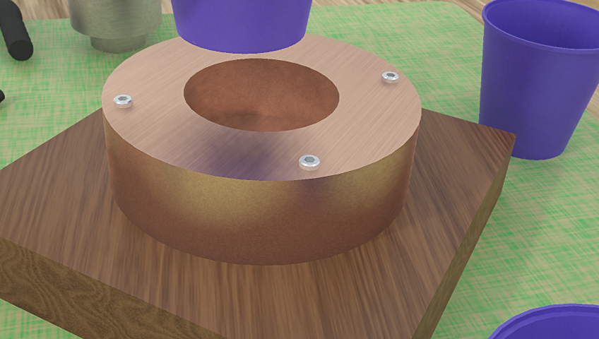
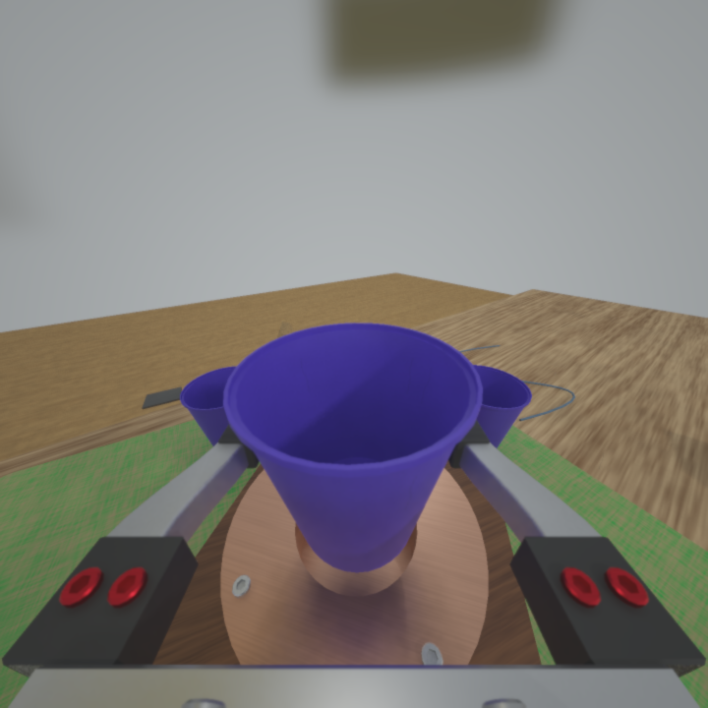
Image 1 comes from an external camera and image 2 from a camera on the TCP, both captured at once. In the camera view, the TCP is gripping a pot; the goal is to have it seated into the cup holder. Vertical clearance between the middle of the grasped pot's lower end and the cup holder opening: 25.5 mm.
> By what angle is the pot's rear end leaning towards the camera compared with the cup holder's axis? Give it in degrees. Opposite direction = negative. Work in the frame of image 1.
-1.1

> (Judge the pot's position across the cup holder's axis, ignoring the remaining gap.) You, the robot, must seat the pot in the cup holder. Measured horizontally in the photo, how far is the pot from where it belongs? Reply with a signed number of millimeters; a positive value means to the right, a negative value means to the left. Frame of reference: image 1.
-8 mm

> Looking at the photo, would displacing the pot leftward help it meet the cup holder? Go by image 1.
No
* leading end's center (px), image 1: (241, 27)
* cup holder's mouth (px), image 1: (262, 91)
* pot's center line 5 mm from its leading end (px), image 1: (241, 14)
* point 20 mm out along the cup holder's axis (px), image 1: (263, 44)
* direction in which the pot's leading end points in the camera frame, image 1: [-0.05, 0.84, 0.54]
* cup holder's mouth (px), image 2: (355, 517)
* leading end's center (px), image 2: (357, 503)
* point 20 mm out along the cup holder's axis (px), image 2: (355, 492)
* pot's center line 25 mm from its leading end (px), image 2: (355, 463)
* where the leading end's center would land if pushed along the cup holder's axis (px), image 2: (357, 536)
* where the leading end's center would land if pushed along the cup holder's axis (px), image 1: (240, 89)

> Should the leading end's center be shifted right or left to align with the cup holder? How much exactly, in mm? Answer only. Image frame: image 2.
1 mm left
